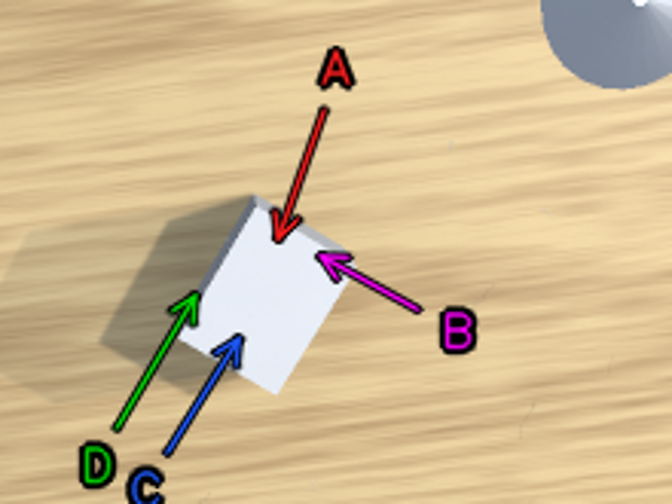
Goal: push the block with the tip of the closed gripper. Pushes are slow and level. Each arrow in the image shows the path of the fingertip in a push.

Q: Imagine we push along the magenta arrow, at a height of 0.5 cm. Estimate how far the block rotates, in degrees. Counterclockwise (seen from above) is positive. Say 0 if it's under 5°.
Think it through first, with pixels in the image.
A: The push goes from (418, 309) to (321, 256).
In the image, it goes mostly left.
The center of mass is at (264, 291). Projected to the push's height, it's at (263, 283).
The push's line passes above the center of mass.
Pushing left, above the center of mass, turns it counterclockwise.
Answer: 33
